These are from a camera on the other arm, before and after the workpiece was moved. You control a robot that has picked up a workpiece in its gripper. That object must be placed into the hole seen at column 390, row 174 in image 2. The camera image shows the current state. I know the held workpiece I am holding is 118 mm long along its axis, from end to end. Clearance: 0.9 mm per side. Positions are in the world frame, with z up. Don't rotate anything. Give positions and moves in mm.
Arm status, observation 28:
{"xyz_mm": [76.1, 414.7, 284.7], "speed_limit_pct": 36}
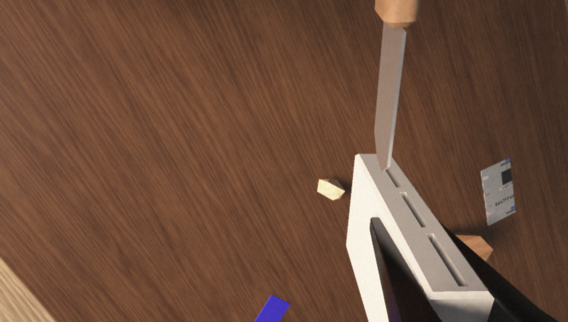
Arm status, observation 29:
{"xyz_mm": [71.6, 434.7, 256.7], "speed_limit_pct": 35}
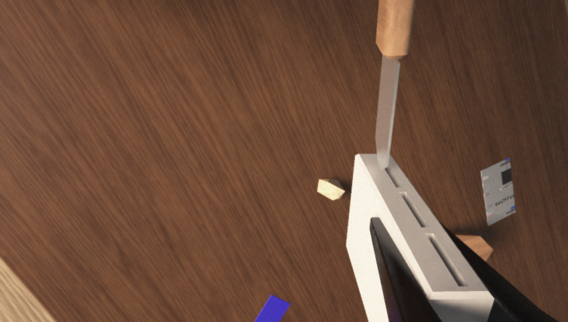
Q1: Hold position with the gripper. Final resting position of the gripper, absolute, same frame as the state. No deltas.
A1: [71.6, 434.7, 256.7]
